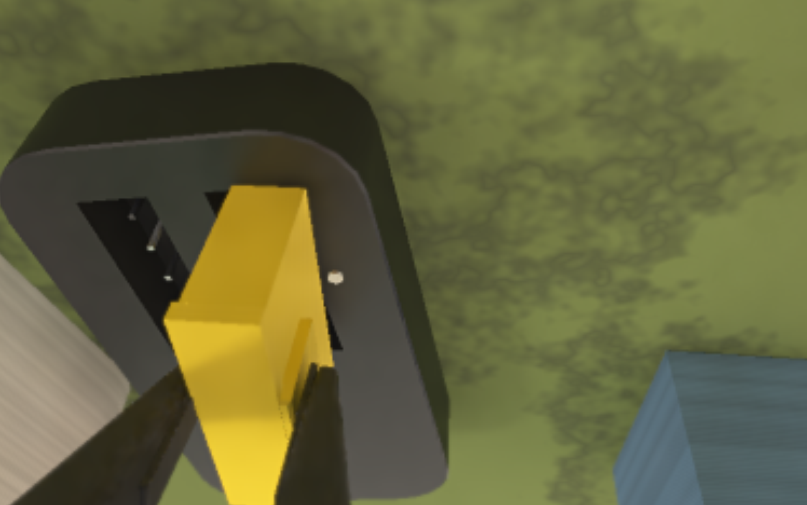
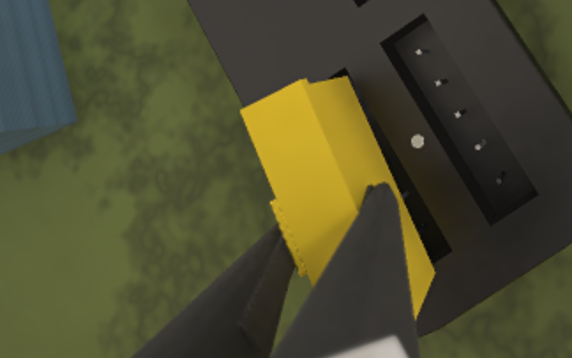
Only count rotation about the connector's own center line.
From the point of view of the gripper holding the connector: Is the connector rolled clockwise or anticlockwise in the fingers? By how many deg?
anticlockwise, 5°
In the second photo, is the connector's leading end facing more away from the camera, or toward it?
away
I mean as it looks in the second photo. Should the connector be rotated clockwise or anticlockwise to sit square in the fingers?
clockwise
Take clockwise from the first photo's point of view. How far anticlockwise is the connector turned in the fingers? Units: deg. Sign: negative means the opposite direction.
5
